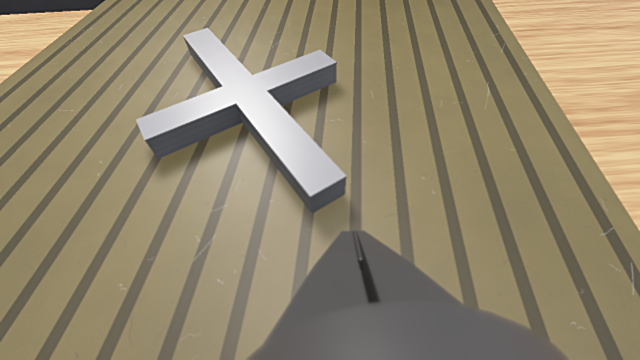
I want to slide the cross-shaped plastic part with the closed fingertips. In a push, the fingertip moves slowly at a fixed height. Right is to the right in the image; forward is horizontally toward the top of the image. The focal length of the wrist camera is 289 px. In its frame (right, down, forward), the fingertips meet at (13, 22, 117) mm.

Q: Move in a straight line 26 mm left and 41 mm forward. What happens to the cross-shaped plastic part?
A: It slides along with almost no turn.
